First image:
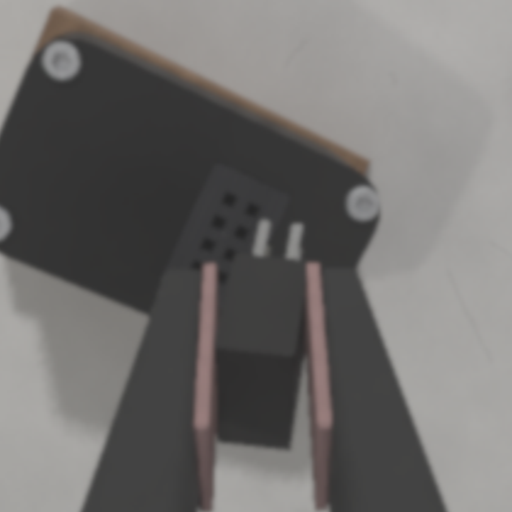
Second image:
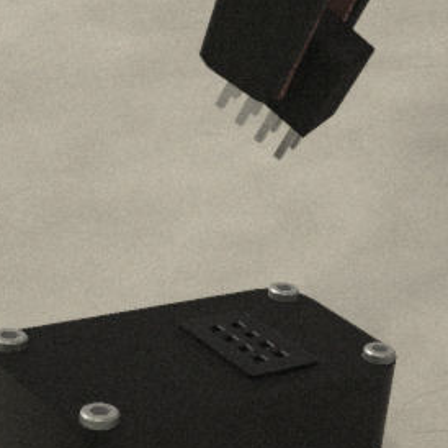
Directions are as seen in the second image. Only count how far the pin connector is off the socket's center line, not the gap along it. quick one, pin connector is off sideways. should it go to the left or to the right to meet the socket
to the right

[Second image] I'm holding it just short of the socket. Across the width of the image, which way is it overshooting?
To the left.

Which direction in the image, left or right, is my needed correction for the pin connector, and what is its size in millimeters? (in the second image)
Right, 3.4 mm

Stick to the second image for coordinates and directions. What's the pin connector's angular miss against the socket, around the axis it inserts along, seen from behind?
25 degrees counterclockwise

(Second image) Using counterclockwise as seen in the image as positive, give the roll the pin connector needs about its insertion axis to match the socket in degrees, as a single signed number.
-25

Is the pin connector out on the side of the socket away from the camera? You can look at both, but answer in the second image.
Yes

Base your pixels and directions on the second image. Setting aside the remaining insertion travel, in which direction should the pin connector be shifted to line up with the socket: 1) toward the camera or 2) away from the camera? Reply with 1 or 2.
1

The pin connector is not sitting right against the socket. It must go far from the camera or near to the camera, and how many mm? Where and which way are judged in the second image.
Near to the camera, by 7.0 mm.

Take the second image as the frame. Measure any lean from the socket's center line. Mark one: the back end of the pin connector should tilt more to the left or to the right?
left

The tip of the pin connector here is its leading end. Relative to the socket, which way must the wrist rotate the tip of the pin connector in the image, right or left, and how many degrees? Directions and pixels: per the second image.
Right, 17 degrees

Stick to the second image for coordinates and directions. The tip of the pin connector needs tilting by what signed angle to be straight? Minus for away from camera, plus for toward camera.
+27°

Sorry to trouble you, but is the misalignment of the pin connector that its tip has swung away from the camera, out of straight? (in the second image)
Yes

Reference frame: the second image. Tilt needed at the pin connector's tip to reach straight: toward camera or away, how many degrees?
Toward, 27°
